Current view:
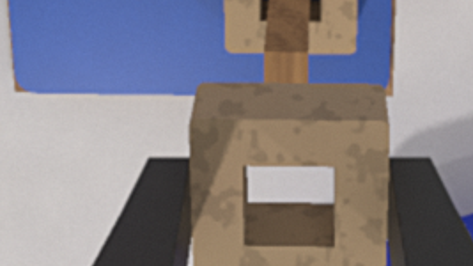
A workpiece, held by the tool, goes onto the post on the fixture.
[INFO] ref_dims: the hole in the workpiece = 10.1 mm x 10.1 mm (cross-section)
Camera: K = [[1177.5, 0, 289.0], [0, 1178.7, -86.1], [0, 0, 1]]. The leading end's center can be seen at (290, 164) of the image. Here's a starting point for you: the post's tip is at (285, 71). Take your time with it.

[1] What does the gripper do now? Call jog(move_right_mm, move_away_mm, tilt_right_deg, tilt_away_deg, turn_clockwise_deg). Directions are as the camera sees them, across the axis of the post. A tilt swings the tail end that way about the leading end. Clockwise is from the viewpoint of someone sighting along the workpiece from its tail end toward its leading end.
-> jog(-1.3, 2.0, 0, 0, 0)
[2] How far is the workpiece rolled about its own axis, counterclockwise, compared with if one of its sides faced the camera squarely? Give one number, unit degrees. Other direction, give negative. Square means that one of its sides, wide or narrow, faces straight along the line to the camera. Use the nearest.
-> 2
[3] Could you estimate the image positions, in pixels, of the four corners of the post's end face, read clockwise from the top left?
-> (263, 51), (307, 52), (307, 91), (263, 91)
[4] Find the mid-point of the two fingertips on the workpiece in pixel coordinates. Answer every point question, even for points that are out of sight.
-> (289, 188)
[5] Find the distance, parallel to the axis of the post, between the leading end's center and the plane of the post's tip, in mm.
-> 27.3 mm
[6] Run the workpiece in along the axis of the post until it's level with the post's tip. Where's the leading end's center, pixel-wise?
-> (295, 59)
